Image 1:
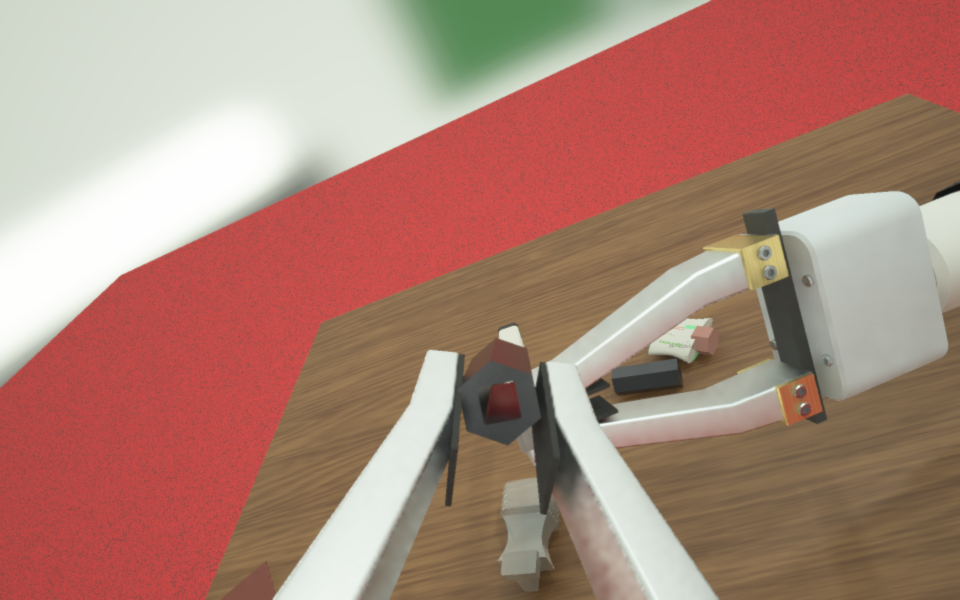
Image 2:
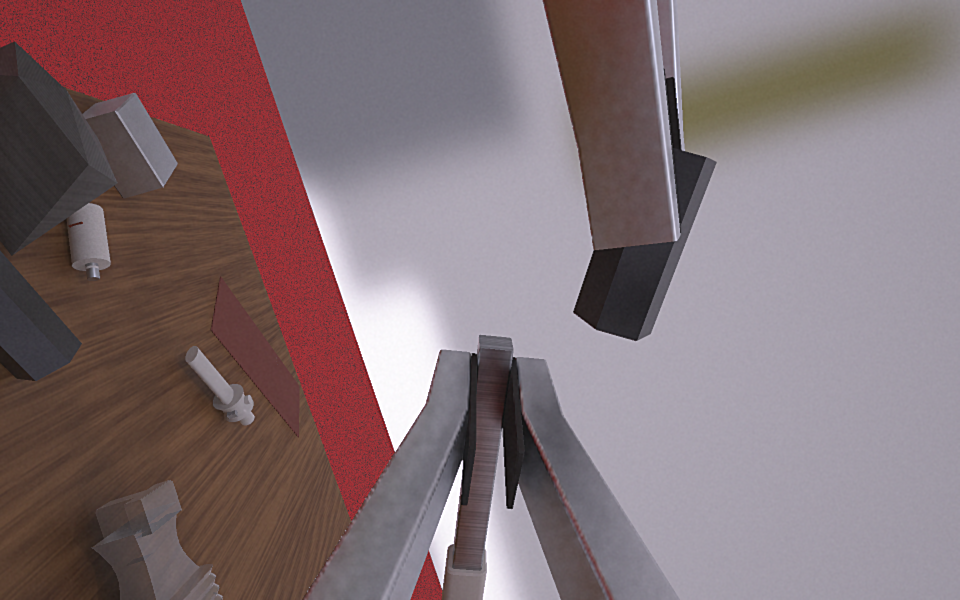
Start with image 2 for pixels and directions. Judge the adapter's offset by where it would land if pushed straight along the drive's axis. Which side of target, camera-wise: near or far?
Far.
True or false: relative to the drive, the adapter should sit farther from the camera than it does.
False
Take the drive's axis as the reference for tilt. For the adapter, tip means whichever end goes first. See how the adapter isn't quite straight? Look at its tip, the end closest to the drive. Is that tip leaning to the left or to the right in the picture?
Left
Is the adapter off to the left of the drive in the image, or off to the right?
It's off to the right.
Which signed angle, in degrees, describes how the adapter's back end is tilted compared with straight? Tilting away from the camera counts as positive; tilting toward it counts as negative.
+2°
